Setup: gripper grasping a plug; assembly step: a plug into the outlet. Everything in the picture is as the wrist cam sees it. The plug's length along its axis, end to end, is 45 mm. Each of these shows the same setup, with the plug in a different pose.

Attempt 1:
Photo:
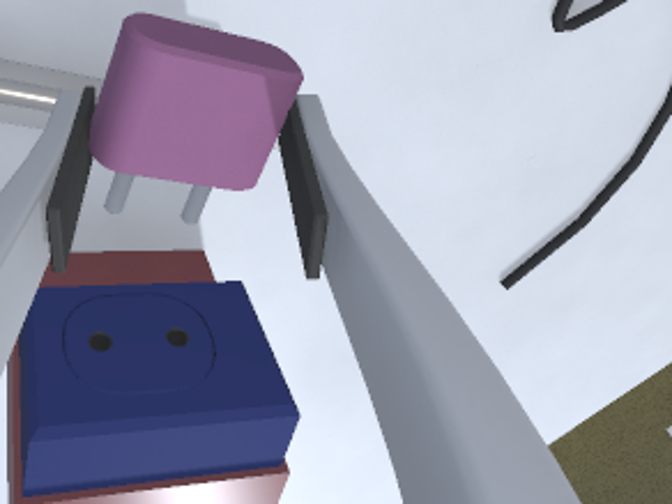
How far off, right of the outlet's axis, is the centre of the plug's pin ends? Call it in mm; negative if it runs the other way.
-3
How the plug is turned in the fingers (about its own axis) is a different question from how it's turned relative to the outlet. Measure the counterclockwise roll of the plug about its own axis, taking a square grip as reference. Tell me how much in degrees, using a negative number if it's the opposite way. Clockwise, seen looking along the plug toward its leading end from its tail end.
14
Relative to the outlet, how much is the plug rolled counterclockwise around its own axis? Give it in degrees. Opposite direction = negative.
-1
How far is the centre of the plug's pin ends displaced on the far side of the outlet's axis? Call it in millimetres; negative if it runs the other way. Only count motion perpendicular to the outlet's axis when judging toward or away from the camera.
9
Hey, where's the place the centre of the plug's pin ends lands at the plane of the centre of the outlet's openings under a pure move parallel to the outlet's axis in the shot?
(132, 307)
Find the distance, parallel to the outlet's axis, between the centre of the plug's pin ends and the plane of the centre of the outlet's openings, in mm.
29 mm

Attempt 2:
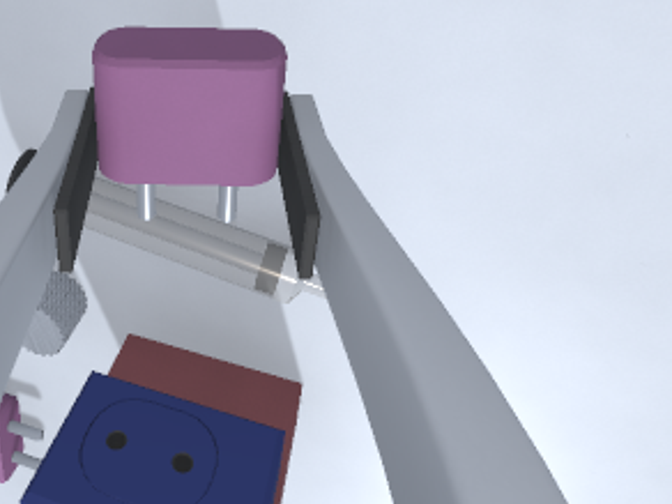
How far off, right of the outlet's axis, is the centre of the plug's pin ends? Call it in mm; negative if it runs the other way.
8
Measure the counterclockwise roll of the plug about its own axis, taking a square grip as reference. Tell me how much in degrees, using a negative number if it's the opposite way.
0
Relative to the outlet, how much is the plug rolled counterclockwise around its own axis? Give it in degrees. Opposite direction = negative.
17
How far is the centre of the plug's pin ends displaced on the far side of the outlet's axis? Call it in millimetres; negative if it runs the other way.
10
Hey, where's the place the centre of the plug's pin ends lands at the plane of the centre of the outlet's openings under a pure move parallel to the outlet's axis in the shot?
(178, 419)
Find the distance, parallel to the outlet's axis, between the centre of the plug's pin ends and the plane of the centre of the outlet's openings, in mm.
70 mm

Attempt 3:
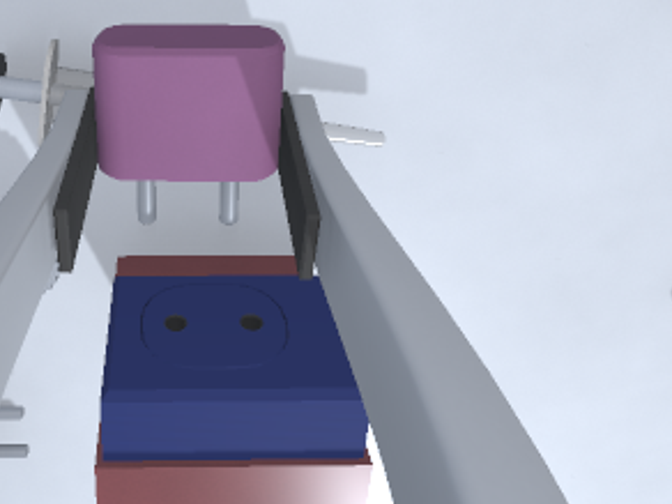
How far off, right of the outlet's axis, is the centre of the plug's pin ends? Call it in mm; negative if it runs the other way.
-7
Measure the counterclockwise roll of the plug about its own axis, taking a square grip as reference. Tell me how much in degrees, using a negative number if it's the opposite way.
0
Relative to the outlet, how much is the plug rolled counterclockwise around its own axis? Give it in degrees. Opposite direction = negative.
-2
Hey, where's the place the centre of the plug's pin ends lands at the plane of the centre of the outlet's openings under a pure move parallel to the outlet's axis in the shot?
(186, 322)
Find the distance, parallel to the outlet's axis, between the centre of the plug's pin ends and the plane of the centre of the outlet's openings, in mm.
30 mm

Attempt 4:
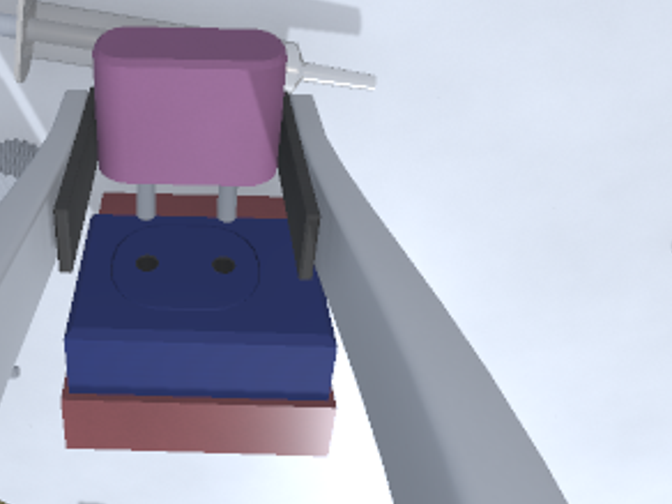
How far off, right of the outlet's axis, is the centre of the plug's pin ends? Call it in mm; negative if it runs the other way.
0
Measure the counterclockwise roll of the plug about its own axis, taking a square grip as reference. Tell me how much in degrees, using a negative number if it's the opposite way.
0
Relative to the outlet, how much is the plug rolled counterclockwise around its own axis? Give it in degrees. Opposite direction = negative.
0
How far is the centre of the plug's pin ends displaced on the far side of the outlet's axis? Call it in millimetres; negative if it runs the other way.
0
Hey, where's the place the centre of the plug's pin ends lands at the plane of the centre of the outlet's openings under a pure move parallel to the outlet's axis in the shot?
(185, 263)
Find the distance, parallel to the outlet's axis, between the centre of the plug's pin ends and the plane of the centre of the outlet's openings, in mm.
15 mm

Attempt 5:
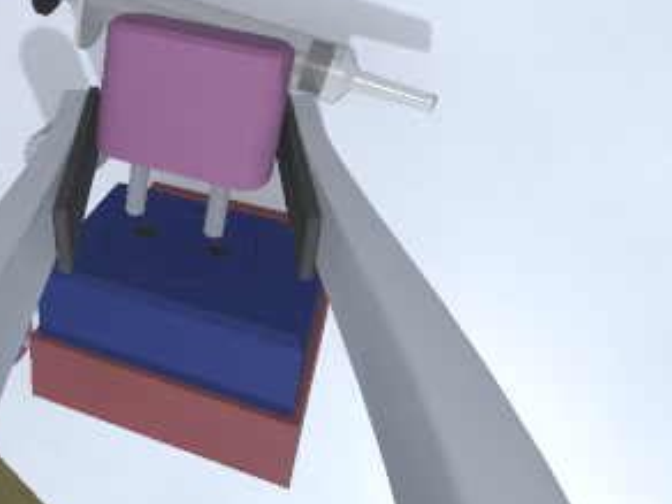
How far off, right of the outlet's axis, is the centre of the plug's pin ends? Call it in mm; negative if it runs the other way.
-2
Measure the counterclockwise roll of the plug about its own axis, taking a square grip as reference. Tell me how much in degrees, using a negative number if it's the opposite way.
-16
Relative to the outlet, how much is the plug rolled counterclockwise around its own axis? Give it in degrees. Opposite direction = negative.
2
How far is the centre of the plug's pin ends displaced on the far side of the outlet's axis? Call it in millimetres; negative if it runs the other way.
-6
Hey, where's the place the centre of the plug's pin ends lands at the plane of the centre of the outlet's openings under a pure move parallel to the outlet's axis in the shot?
(171, 253)
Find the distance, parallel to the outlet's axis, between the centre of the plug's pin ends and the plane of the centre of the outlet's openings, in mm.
9 mm

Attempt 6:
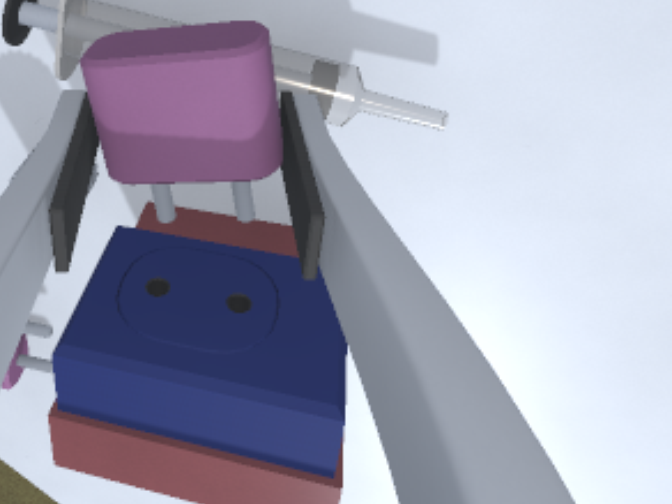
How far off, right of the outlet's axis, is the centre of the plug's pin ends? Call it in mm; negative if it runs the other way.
1
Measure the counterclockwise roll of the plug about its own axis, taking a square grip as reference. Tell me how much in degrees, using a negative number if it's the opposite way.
-11
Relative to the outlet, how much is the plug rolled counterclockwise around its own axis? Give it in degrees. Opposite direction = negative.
2
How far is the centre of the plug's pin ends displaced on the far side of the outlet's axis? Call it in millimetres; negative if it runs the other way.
11
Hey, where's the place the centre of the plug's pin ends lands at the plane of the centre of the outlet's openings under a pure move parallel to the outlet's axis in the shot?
(204, 260)
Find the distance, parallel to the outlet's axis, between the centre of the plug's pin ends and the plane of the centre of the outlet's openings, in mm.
13 mm

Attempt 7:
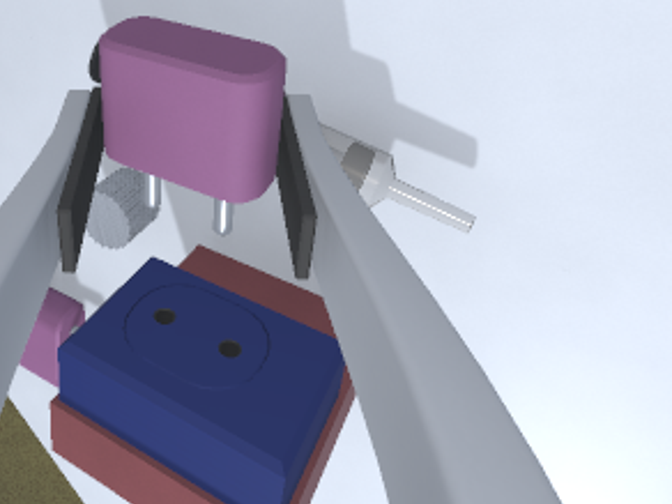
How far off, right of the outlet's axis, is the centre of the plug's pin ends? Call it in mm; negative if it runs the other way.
-5
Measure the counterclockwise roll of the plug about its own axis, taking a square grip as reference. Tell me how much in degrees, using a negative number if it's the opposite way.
-29
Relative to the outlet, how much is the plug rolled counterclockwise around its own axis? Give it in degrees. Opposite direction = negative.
1
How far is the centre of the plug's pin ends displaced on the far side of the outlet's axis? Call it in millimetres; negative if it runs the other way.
3
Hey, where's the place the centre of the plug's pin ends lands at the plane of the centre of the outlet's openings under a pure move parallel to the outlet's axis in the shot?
(179, 320)
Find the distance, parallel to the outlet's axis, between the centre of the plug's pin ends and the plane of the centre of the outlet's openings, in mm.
32 mm

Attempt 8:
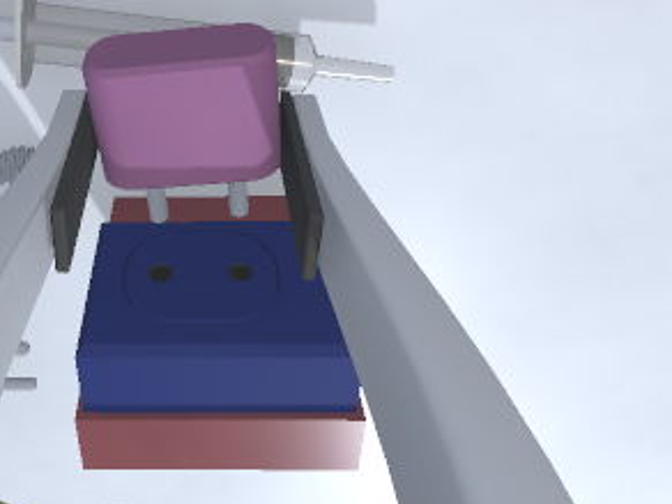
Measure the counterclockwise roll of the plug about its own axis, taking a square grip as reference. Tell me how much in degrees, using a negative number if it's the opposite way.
0
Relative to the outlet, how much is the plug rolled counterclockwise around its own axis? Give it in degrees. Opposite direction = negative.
0
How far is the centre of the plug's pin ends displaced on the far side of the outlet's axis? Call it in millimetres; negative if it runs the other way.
7
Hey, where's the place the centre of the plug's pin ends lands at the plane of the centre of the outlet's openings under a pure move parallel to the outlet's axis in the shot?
(200, 250)
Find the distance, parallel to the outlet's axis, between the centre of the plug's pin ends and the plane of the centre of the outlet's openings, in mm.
11 mm
